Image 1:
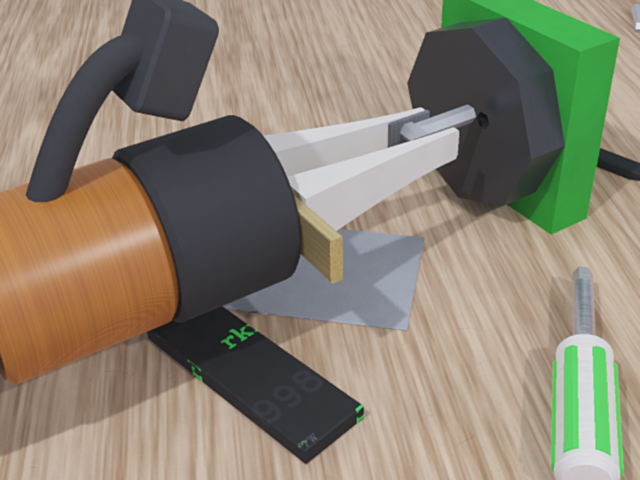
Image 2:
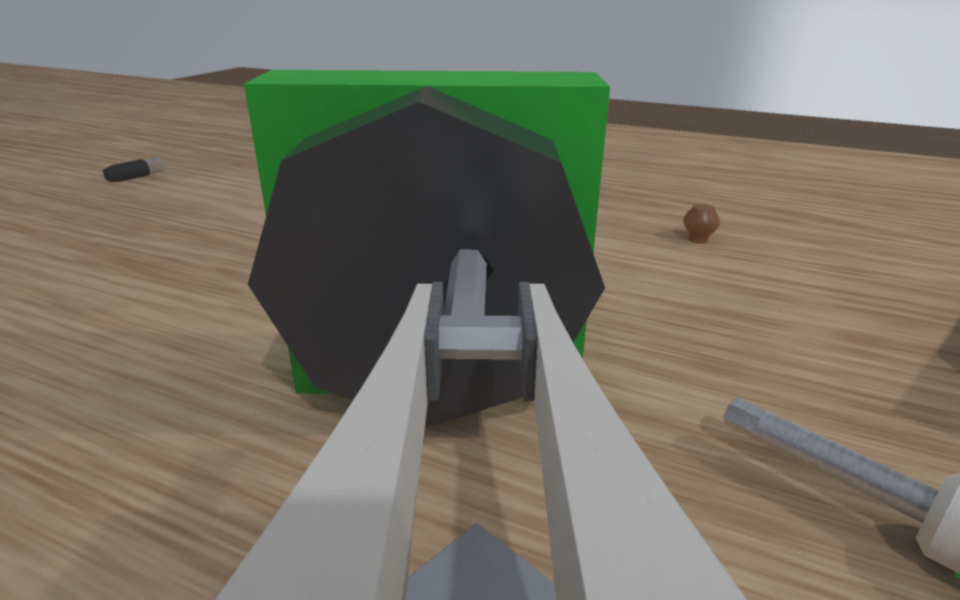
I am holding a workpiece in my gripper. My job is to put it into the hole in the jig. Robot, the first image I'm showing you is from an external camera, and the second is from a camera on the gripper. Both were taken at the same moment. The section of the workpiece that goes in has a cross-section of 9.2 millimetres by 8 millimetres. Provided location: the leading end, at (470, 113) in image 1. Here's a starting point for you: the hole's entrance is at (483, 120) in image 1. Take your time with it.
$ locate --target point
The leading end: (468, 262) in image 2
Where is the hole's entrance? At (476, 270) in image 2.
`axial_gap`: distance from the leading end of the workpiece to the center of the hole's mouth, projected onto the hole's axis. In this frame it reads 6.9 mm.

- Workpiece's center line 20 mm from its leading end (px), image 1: (439, 124)
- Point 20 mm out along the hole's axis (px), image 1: (452, 131)
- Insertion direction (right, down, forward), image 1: [0.85, -0.34, 0.42]
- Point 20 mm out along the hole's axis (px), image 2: (475, 305)
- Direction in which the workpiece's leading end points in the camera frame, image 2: [0.03, -0.49, 0.87]
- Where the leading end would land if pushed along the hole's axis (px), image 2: (469, 251)
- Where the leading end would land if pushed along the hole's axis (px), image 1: (481, 109)

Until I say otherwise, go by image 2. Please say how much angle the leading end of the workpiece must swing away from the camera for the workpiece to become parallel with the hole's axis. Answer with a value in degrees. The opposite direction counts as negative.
1

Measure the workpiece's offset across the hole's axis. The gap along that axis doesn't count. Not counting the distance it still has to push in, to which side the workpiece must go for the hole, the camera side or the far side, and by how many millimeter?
To the far side, 5 mm.

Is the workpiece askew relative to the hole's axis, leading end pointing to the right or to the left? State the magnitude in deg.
Right, 1 degree

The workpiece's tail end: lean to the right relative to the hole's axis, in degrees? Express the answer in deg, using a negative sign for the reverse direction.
-1

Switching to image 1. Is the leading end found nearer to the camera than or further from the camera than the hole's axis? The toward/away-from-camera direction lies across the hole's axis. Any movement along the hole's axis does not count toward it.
Nearer

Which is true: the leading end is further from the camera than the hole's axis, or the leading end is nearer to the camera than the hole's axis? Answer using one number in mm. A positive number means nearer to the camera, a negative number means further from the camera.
2
